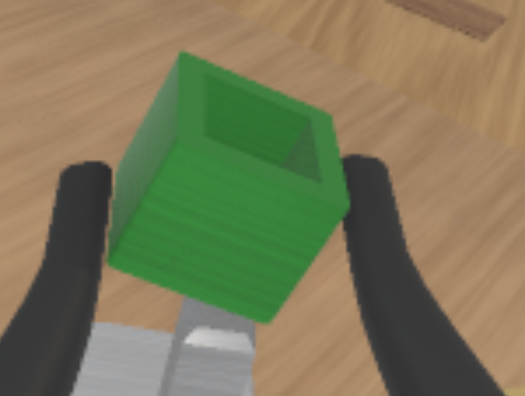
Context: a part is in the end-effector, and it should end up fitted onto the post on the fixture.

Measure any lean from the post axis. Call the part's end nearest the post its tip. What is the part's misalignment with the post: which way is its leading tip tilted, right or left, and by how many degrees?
Left, 14.5 degrees
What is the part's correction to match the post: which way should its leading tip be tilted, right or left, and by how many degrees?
Right, 14.5 degrees
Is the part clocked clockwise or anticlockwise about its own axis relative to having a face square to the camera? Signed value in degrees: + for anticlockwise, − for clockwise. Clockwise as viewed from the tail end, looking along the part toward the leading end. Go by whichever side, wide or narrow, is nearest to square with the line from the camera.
17.9
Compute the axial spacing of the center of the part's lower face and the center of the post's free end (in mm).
10.6
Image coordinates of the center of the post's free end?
(221, 314)
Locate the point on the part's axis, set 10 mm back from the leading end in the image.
(227, 181)
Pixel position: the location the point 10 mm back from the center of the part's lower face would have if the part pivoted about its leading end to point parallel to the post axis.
(206, 176)
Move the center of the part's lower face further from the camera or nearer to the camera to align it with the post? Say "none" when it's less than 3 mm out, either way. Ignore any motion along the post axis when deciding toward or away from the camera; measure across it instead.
none
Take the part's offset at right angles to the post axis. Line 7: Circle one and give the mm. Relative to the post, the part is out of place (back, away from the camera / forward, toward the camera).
Forward, toward the camera, 1.4 mm
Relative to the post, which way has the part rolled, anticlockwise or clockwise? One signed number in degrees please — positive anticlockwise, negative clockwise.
0.0
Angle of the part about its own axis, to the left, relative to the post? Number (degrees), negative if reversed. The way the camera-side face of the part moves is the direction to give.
0.0
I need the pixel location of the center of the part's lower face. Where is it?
(189, 244)
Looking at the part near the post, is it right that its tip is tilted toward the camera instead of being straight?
Yes
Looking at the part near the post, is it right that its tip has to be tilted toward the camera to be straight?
No
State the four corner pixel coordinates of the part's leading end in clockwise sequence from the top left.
(116, 165), (262, 223), (270, 328), (103, 266)
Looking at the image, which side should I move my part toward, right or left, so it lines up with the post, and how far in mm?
Right, 6.0 mm
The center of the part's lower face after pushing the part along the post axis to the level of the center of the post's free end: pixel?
(173, 309)
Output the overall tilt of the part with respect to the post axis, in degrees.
14.8
